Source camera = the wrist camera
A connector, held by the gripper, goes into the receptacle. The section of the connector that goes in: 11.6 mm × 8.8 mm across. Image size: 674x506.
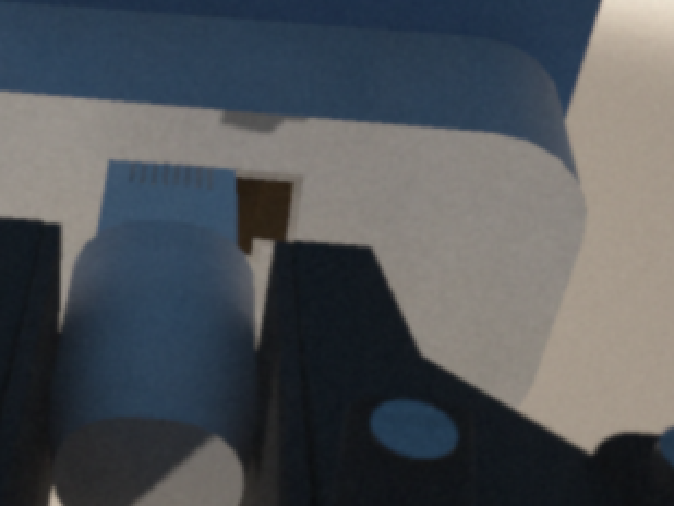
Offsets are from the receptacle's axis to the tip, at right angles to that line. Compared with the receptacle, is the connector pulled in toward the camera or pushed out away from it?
Pulled in

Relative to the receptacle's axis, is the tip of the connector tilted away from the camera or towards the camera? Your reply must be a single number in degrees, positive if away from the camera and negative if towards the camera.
4

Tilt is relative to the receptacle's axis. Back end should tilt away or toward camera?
away

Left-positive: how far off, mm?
5.8 mm

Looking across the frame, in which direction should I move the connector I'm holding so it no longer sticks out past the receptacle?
To the right.

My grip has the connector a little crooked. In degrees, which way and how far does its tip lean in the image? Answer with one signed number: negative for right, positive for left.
4°

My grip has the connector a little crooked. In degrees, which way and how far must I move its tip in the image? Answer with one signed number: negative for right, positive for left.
-4°

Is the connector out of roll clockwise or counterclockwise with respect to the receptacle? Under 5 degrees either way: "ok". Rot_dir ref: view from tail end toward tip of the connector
ok
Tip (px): [169, 193]
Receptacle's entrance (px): [228, 206]
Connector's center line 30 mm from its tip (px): [152, 408]
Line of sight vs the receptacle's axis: 35 degrees
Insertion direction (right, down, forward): [0.18, -0.66, 0.73]
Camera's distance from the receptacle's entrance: 11.6 cm
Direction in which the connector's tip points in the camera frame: [0.10, -0.62, 0.78]
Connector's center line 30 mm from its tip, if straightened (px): [118, 423]
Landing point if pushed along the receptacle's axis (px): [178, 155]
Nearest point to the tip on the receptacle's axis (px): [222, 246]
